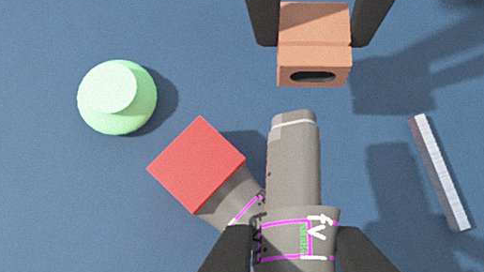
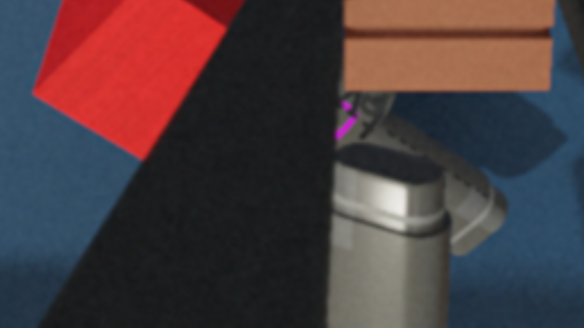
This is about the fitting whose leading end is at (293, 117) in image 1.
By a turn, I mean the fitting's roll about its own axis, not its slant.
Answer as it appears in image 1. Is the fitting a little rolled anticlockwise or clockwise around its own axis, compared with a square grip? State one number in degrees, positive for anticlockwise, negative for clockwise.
+26
